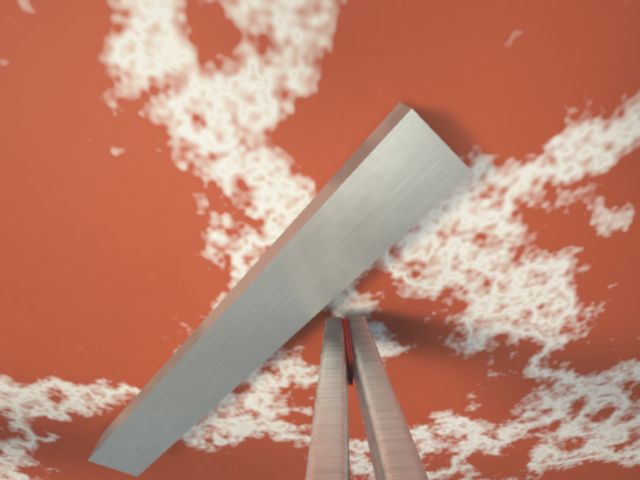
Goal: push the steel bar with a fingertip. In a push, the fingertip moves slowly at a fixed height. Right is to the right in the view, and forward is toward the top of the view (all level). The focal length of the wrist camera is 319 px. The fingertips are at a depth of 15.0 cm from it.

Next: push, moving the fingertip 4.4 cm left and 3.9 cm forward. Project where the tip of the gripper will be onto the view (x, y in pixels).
(241, 261)

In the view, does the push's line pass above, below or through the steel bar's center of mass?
Above it

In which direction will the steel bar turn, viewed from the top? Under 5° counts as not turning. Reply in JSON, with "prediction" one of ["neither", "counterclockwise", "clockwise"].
{"prediction": "counterclockwise"}
